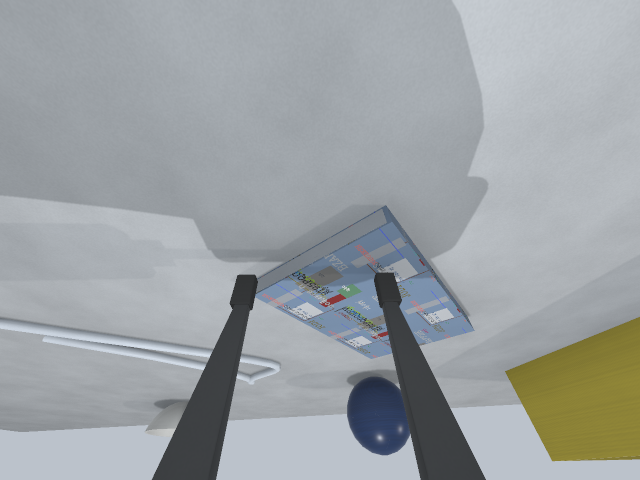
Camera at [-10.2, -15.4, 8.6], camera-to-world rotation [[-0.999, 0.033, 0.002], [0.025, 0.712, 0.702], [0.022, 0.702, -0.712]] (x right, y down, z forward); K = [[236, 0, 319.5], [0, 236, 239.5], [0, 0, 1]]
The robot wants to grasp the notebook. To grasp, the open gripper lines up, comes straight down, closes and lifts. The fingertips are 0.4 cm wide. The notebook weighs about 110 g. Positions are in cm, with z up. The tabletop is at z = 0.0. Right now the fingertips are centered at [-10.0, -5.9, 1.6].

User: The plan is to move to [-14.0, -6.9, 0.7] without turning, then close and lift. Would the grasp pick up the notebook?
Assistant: No.

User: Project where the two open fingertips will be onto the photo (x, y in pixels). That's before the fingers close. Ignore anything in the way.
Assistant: [337, 248] and [454, 246]

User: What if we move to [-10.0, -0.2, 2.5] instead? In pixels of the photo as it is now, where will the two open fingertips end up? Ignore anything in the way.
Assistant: [273, 343] and [364, 341]

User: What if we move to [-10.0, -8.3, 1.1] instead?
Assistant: [247, 237] and [379, 236]

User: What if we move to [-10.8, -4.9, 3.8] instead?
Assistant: [271, 329] and [397, 327]

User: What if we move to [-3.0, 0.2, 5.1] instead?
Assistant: [146, 396] and [248, 394]

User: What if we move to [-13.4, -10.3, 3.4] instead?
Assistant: [329, 237] and [515, 235]

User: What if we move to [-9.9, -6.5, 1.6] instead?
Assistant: [252, 271] and [373, 269]
